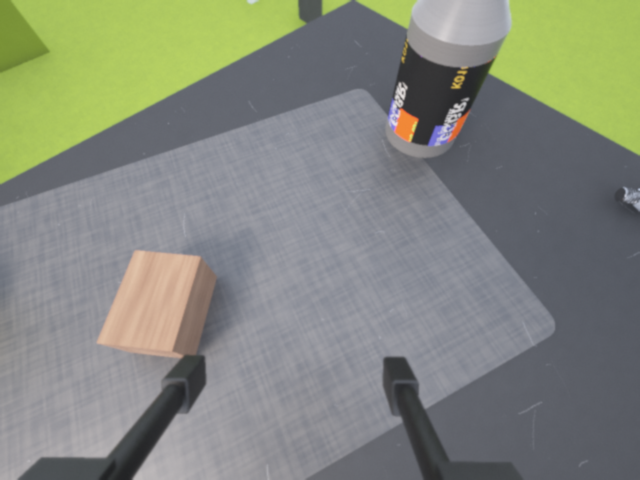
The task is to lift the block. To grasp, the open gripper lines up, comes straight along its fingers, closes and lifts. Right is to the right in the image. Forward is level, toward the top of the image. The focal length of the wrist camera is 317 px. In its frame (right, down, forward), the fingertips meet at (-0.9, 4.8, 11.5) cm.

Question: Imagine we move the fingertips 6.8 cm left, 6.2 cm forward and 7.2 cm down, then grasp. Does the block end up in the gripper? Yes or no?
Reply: No
